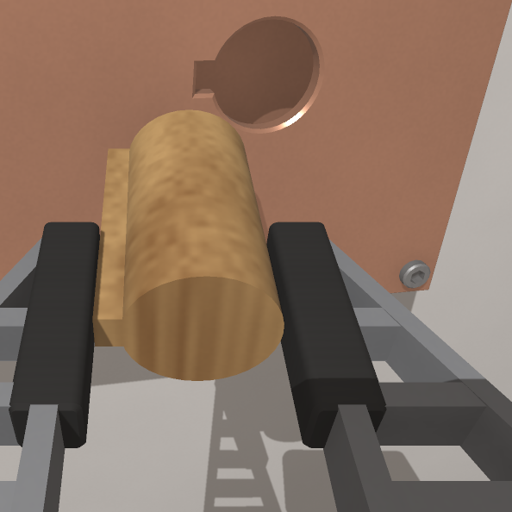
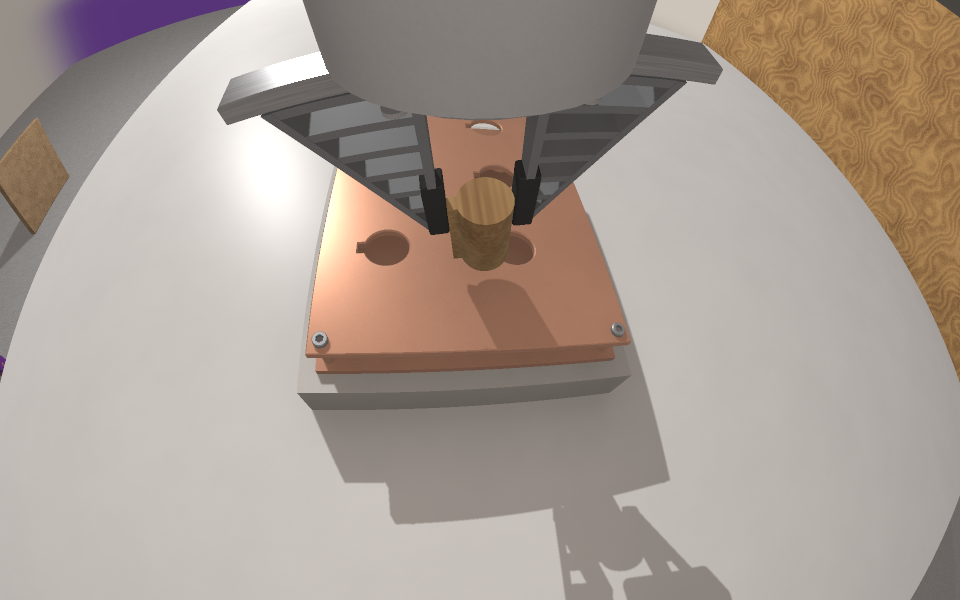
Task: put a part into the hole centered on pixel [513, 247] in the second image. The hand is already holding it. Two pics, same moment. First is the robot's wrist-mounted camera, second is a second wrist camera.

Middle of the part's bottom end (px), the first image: [186, 161]
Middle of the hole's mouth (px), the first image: [268, 77]
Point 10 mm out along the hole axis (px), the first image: [290, 94]
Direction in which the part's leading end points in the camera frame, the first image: [0.00, -0.63, 0.77]
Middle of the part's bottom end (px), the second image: [484, 249]
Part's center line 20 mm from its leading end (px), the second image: [484, 223]
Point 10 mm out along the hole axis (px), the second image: [518, 231]
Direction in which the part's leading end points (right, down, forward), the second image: [0.00, 0.34, 0.94]
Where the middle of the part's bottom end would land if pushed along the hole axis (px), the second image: [480, 265]
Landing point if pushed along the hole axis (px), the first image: [173, 138]

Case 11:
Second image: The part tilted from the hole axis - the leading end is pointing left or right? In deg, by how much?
5° right

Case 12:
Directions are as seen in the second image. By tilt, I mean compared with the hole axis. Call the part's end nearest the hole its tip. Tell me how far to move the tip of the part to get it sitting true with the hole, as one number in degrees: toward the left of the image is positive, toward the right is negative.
5°

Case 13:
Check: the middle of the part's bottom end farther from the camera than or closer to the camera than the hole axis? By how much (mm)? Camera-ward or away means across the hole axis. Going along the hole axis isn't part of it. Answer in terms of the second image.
15.3 mm closer

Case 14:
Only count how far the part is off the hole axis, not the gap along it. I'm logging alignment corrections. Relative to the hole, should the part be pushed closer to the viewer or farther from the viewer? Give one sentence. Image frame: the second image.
It should be pushed farther from the viewer.

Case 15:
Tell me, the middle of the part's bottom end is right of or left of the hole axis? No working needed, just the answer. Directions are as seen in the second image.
Left

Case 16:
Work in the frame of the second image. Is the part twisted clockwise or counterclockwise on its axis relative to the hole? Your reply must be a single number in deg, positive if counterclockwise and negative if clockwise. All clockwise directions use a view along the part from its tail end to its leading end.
2

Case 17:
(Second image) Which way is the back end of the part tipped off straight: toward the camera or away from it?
The back end is tipped toward the camera.

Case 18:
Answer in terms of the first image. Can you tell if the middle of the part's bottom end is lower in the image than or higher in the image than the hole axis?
Lower

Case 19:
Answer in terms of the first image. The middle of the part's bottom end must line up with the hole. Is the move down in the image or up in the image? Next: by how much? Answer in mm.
10.0 mm up
